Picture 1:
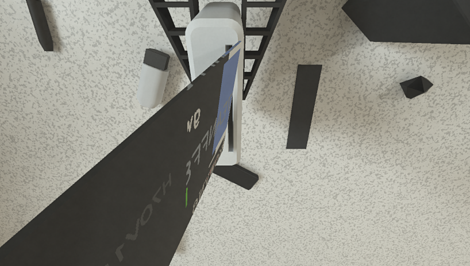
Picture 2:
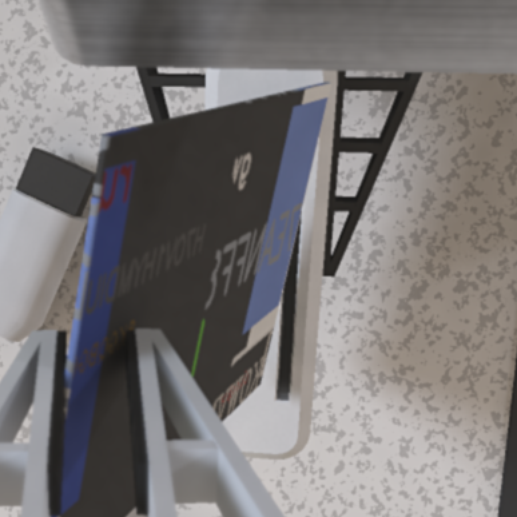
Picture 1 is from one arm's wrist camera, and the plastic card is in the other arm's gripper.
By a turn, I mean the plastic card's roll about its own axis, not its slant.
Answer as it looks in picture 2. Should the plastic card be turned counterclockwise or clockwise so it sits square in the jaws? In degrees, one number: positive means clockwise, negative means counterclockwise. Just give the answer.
-10.5
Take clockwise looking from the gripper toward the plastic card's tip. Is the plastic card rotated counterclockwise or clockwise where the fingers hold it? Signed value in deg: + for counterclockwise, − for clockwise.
-10.5
